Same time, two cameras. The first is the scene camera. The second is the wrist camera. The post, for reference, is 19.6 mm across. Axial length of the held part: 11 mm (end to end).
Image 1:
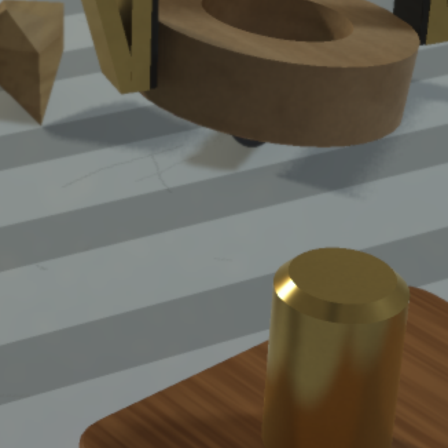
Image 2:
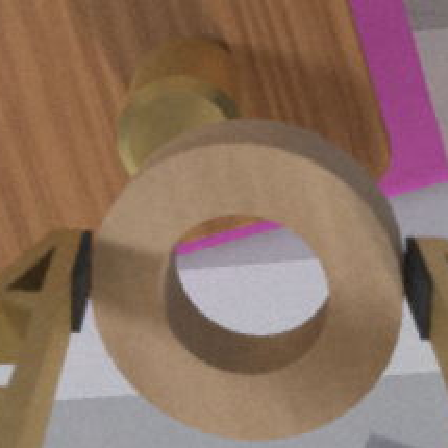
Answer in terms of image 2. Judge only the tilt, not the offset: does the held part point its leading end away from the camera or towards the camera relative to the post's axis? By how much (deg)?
Towards, 0.8 degrees
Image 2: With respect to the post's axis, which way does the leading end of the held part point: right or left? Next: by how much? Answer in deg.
Right, 7.7 degrees
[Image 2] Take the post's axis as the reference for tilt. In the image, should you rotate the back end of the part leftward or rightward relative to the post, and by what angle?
Rightward, 7.7°
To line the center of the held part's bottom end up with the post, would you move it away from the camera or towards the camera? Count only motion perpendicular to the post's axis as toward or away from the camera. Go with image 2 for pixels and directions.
Towards
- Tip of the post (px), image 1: (342, 274)
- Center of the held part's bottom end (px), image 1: (262, 90)
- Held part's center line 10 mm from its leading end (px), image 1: (275, 22)
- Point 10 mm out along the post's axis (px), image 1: (348, 214)
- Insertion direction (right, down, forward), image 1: [0.00, 0.91, 0.41]
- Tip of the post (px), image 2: (180, 141)
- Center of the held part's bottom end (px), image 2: (254, 260)
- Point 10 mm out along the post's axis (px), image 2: (176, 162)
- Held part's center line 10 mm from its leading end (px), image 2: (244, 291)
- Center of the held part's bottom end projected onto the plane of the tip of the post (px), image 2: (253, 189)
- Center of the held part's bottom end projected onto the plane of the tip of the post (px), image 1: (250, 263)
